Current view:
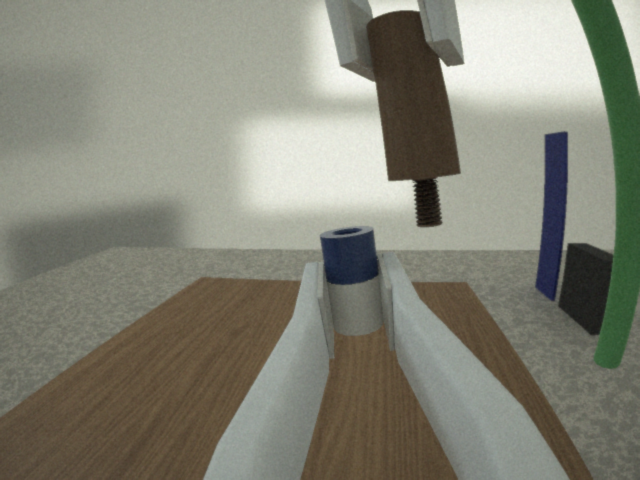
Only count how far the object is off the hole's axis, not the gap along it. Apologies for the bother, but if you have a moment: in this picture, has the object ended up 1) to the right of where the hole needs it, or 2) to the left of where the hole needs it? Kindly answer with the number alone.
1
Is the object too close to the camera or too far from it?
Too close
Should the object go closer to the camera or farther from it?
Farther
